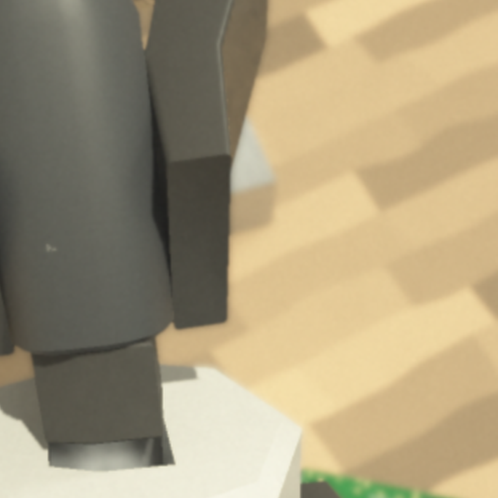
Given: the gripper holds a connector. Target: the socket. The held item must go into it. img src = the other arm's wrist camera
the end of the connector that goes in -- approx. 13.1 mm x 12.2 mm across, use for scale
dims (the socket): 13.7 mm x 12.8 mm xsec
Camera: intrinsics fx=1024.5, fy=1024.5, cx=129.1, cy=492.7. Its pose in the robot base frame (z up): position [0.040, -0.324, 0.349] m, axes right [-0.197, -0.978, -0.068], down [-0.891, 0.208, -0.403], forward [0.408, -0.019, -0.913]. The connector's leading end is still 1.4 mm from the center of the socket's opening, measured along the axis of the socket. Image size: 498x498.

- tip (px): (106, 420)
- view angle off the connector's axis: 69°
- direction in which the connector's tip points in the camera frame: [0.13, 0.90, 0.42]
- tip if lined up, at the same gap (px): (106, 427)
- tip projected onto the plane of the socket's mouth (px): (107, 431)

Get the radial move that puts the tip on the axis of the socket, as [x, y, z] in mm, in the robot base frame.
[-1.2, 0.1, 0.8]

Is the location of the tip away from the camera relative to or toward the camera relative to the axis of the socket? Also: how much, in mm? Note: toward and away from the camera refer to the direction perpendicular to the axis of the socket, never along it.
away, 1 mm

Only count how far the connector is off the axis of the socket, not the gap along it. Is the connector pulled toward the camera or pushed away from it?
pushed

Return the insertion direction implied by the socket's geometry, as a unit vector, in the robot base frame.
[-0.55, 0.11, -0.83]

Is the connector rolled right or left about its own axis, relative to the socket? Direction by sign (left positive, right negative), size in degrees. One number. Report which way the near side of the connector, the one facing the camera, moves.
+6

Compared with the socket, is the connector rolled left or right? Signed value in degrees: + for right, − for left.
-6

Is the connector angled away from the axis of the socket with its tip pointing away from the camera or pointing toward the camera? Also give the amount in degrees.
toward, 7°

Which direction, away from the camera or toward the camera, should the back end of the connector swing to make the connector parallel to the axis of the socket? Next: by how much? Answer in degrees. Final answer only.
toward, 7°

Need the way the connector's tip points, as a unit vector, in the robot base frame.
[-0.65, 0.05, -0.76]

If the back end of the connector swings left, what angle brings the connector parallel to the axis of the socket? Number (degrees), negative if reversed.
-4

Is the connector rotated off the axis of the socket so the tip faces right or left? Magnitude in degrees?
right, 4°
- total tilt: 8°
